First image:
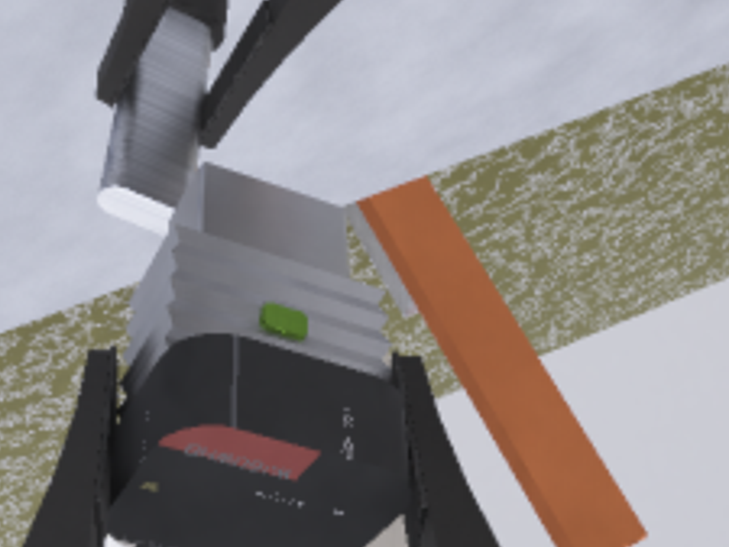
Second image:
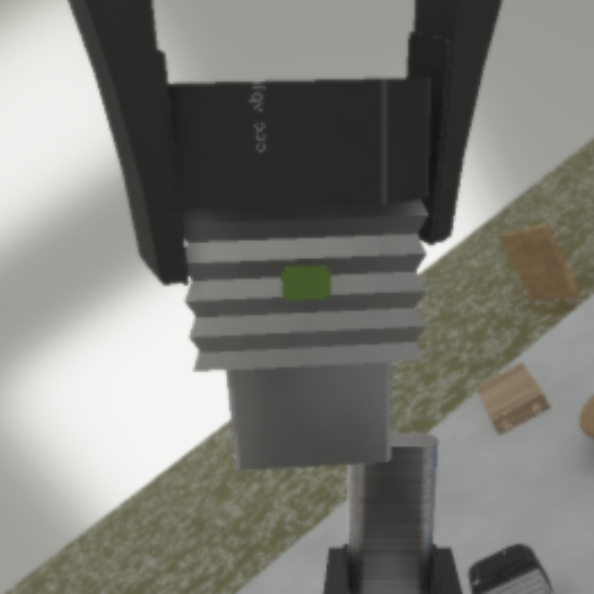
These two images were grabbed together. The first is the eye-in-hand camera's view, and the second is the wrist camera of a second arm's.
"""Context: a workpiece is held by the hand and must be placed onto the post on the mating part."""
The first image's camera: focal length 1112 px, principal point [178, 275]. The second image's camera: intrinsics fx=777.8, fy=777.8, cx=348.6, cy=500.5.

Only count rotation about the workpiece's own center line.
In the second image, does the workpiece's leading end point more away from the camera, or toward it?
Away

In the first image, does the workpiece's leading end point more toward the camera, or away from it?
Away

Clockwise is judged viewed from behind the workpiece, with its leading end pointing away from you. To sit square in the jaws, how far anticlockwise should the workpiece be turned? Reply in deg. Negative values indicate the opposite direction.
+22

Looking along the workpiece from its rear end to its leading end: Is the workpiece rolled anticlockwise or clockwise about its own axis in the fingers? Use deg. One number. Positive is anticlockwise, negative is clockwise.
-22
